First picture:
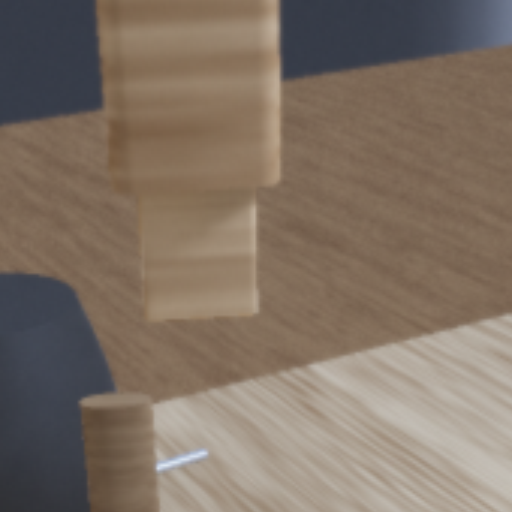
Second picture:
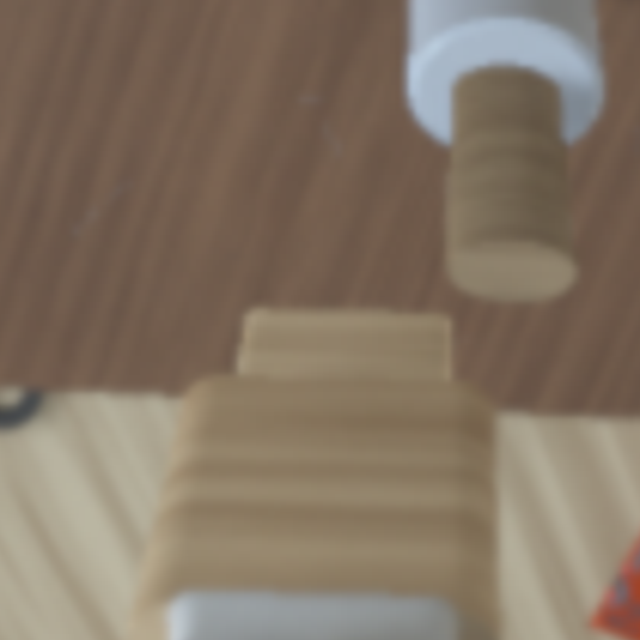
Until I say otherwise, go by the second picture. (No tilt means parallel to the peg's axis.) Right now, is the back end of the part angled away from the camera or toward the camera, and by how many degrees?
Toward the camera, 4 degrees

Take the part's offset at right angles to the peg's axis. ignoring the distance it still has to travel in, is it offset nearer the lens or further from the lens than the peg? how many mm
further from the lens, 3 mm

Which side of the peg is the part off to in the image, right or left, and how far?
Left, 10 mm

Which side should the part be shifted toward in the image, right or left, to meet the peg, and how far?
Right, 10 mm
